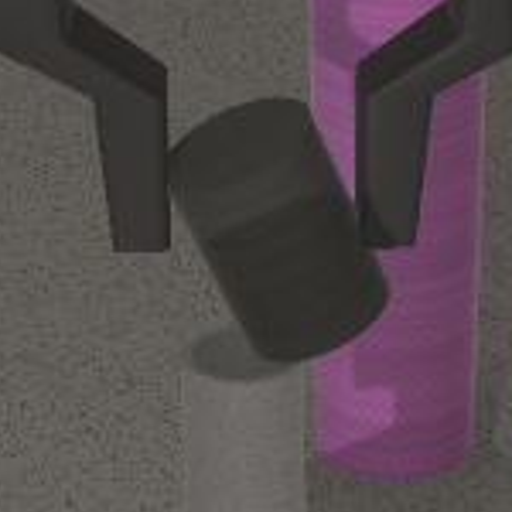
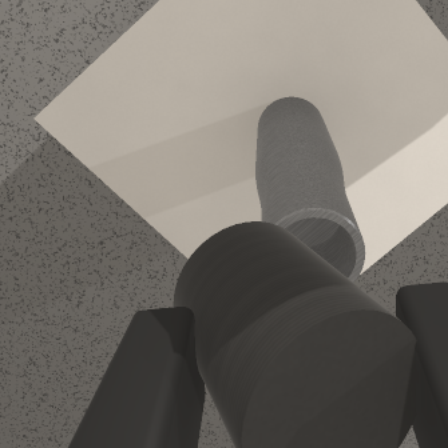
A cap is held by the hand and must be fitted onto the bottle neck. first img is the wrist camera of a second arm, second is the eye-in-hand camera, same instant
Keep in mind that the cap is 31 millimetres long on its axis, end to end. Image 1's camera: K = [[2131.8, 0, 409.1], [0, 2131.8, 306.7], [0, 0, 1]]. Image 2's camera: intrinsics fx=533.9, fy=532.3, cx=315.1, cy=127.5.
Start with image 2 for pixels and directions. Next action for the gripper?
Swing the cap's rear end 22° to the left and 4° away from the viewer, pivoting on its leading end. Shift the cap 11.6 mm to the right and 1.9 mm toward the viewer. Then push it straight on.
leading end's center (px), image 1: (318, 313)
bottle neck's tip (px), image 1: (241, 353)
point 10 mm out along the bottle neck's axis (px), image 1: (239, 294)
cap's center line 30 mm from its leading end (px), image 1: (237, 149)
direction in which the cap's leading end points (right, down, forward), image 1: [0.36, 0.77, 0.52]
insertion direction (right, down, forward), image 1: [-0.02, 0.87, 0.49]
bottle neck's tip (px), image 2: (313, 257)
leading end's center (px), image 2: (245, 289)
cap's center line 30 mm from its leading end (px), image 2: (336, 403)
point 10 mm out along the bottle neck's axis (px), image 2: (319, 289)
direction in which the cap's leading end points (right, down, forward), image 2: [-0.46, -0.16, 0.87]
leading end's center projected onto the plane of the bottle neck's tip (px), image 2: (246, 272)
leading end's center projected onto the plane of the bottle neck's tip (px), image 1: (318, 345)

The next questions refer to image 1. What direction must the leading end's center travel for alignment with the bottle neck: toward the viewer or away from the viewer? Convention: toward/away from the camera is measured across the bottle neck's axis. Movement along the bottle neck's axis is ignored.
toward

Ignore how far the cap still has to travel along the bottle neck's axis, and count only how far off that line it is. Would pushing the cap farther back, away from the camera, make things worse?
Yes

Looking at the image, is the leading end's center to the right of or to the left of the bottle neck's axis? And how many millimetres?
right, 11.6 mm

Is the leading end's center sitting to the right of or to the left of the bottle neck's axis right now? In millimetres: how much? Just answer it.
right, 11.6 mm
